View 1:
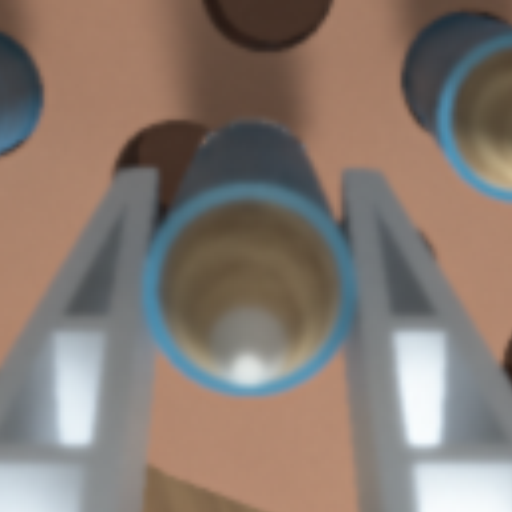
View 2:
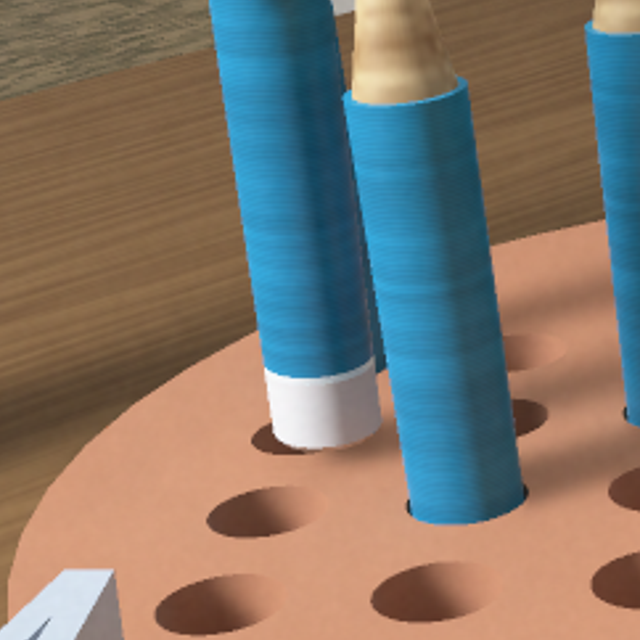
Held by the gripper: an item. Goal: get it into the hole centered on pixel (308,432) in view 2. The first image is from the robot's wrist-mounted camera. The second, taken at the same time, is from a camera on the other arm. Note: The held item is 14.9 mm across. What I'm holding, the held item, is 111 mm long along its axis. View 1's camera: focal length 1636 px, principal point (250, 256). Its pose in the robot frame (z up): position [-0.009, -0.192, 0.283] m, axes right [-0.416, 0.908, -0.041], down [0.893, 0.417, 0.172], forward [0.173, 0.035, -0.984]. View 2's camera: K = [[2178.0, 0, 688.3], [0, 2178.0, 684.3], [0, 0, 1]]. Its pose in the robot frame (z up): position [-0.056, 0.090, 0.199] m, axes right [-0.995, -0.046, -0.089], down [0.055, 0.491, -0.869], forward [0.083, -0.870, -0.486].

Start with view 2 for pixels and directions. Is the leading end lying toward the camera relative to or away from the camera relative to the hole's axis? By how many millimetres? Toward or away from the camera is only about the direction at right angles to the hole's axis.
toward, 9.0 mm

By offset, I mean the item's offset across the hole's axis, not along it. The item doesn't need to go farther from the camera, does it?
Yes, it does.

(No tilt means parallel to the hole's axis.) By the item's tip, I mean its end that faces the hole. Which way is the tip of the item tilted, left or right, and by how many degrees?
Left, 2 degrees

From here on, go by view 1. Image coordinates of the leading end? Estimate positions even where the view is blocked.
(251, 178)

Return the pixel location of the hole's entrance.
(176, 186)

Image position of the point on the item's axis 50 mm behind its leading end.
(250, 229)

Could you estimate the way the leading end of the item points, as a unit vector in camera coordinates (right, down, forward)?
[0.00, -0.14, 0.99]

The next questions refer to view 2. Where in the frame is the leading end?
(328, 432)

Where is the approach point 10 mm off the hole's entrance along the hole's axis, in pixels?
(295, 366)

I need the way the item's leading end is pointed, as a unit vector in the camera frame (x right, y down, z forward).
[0.04, 0.86, 0.51]

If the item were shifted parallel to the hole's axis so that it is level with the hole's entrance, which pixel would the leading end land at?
(332, 452)

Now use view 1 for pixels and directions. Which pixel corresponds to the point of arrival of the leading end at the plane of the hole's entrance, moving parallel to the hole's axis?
(252, 175)
